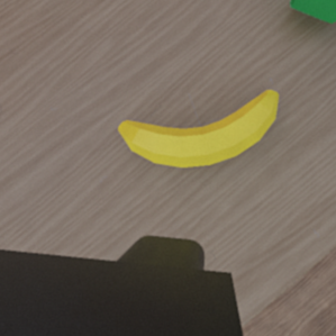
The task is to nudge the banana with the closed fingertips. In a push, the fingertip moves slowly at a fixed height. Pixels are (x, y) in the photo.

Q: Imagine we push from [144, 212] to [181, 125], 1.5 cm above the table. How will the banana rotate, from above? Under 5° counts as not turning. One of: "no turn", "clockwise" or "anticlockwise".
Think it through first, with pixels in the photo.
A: In the photo, it goes mostly up.
The center of mass is at [204, 136].
The push's line passes left of the center of mass.
Pushing up, left of the center of mass, turns it clockwise.
Answer: clockwise
